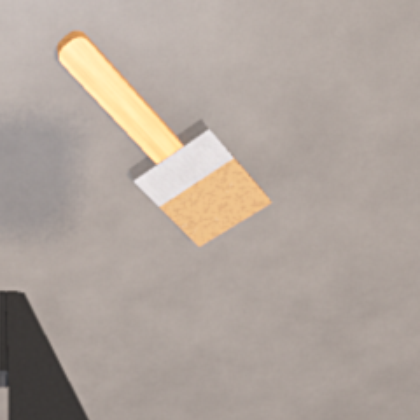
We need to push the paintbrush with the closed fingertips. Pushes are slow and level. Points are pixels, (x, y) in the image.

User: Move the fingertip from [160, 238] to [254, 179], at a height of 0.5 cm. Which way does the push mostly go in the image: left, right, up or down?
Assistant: right

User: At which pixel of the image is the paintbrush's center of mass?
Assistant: [172, 156]

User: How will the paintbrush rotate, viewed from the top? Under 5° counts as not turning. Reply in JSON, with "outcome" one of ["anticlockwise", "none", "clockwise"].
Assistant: {"outcome": "anticlockwise"}
